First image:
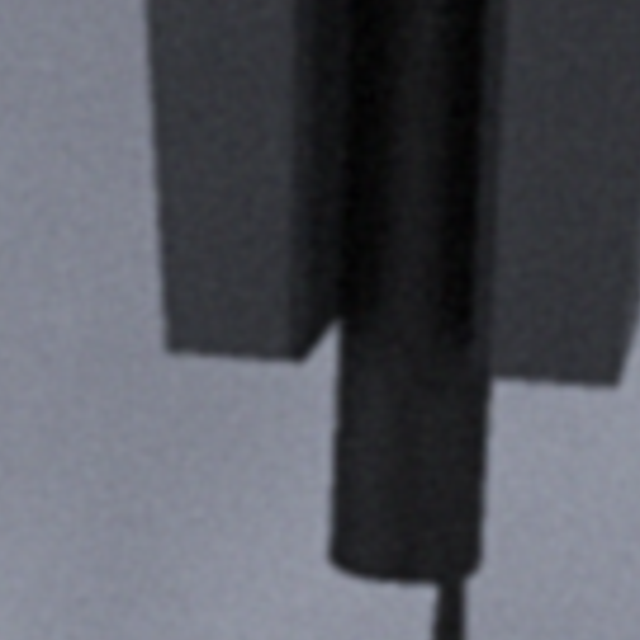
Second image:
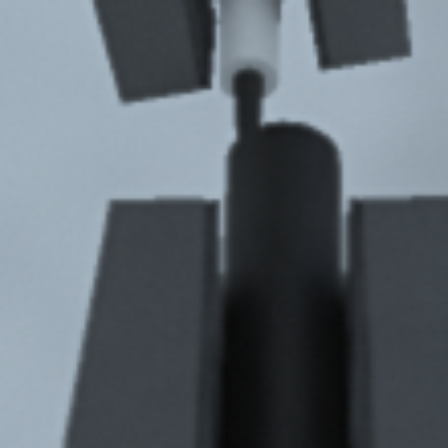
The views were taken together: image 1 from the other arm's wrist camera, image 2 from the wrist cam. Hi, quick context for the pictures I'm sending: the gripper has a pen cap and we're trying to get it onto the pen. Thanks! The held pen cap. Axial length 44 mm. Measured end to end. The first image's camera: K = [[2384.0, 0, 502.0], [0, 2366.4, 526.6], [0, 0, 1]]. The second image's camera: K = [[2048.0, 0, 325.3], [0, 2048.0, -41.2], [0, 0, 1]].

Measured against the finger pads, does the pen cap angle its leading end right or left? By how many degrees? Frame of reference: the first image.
0°

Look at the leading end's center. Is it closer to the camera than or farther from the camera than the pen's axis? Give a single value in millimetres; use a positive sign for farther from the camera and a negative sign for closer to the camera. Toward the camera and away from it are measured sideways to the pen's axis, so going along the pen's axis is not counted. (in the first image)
0.3

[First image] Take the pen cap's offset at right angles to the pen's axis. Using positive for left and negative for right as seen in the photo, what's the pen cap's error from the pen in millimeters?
+3.2 mm

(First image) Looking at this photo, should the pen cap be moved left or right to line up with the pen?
It should be moved right.
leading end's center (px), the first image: (404, 566)
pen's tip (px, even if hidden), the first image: (452, 572)
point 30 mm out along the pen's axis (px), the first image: (477, 127)
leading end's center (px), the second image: (283, 160)
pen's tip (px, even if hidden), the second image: (247, 160)
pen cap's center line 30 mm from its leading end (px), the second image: (284, 427)
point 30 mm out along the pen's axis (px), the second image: (243, 427)
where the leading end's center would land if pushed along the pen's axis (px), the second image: (283, 159)
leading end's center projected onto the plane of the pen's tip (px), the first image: (404, 568)
